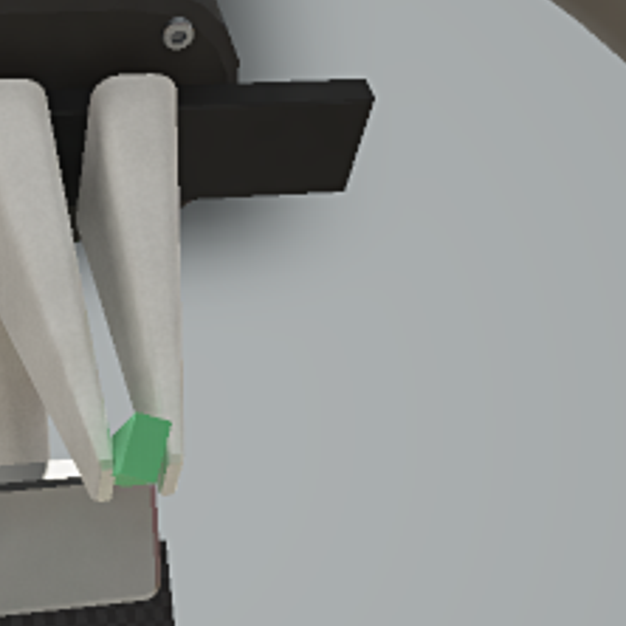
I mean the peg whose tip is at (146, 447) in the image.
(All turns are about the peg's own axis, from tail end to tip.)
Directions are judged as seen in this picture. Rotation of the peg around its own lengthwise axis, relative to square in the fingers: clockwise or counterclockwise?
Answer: clockwise
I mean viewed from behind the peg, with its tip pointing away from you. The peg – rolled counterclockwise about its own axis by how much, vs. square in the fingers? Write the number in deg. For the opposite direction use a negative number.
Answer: 20
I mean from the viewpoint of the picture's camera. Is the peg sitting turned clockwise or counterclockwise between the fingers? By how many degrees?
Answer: clockwise, 20 deg
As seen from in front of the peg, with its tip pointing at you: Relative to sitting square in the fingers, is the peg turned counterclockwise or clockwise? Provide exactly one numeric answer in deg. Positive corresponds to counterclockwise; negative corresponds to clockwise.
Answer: -20
